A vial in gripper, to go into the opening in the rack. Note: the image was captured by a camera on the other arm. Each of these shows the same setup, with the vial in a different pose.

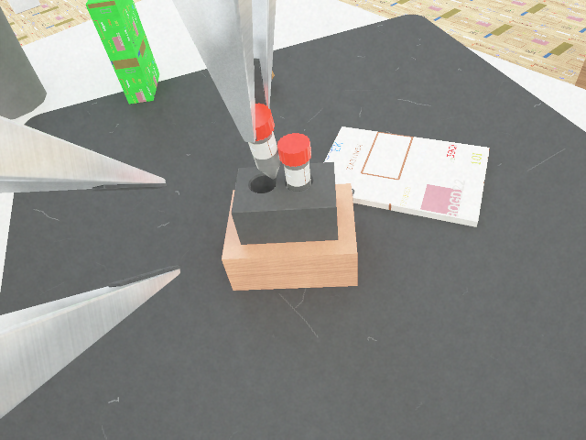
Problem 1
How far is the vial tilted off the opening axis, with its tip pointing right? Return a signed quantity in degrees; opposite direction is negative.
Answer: 5

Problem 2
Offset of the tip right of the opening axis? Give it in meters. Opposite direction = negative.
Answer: 0.0065

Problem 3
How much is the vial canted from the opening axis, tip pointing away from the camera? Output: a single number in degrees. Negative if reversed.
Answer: 9

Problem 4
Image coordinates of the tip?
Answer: (273, 176)

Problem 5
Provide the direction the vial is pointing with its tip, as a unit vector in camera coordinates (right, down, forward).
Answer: [0.16, 0.53, 0.83]

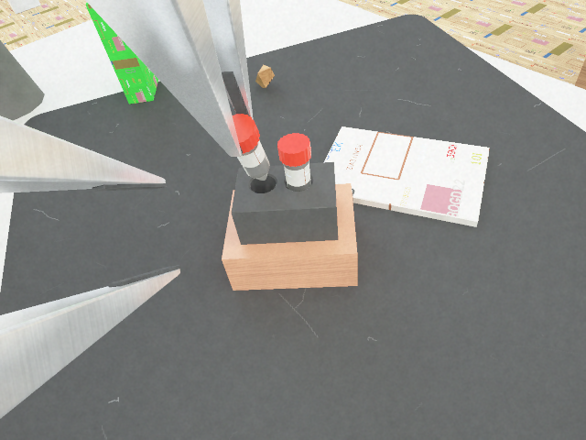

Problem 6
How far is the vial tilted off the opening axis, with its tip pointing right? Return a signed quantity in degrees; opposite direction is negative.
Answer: 9

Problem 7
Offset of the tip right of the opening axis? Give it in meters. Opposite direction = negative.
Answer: 0.0010

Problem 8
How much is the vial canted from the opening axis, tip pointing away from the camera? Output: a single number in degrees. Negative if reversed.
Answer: 16

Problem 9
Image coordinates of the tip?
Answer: (263, 178)

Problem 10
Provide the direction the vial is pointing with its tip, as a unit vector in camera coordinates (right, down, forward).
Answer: [0.20, 0.40, 0.89]

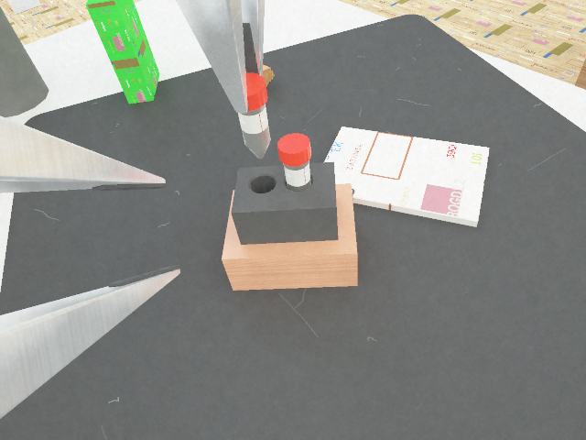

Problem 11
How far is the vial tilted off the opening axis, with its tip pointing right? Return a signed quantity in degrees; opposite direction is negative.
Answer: -1

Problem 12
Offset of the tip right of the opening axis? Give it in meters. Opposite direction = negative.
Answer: 0.0018

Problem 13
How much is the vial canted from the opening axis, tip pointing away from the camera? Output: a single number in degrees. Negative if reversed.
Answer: 7

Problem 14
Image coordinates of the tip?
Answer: (260, 156)

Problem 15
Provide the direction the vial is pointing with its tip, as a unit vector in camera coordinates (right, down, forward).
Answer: [0.07, 0.58, 0.81]

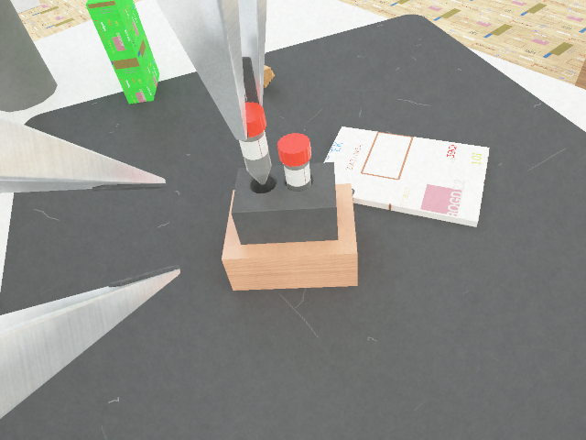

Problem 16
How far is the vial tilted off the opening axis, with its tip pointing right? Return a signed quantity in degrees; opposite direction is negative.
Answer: 1

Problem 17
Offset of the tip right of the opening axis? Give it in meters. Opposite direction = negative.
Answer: 0.0001

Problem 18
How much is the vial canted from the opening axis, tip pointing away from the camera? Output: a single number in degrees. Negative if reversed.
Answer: 2

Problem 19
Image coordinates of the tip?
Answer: (262, 182)

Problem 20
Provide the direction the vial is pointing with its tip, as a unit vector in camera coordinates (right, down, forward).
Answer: [0.12, 0.64, 0.76]
